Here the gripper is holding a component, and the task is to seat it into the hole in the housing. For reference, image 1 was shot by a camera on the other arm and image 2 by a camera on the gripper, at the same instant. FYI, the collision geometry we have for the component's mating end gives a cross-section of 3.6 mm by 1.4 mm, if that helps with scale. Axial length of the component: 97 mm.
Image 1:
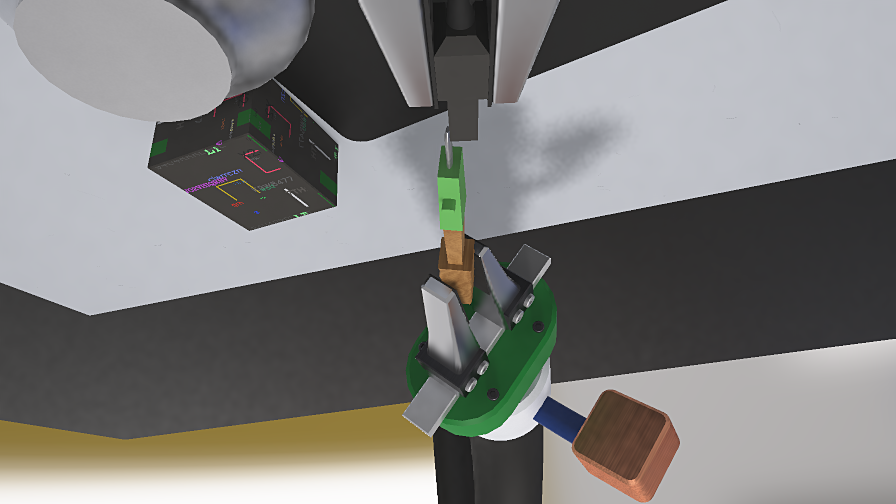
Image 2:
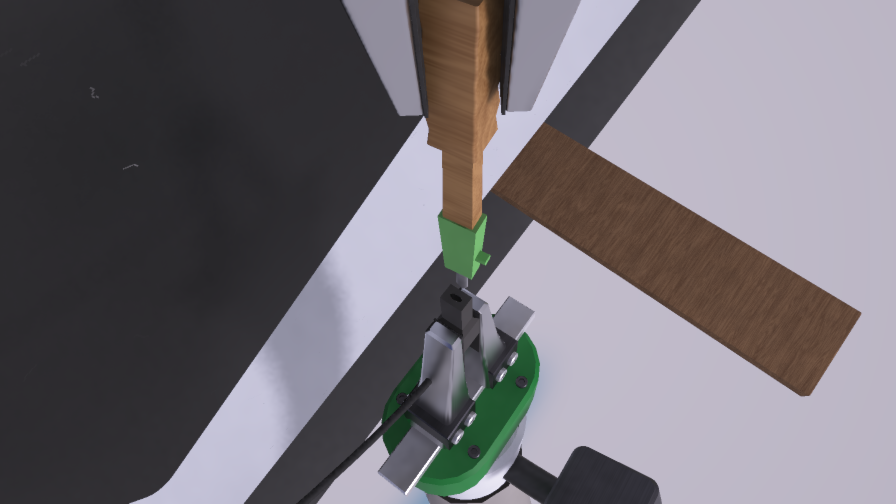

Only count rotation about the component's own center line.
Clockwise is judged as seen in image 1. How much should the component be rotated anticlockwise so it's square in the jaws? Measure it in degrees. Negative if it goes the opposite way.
-30
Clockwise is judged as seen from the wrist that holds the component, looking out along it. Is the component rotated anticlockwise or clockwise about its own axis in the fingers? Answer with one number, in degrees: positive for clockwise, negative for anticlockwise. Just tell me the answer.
30
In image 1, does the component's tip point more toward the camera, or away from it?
toward
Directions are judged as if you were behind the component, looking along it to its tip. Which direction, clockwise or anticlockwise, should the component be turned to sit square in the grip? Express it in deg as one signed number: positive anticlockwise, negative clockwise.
30
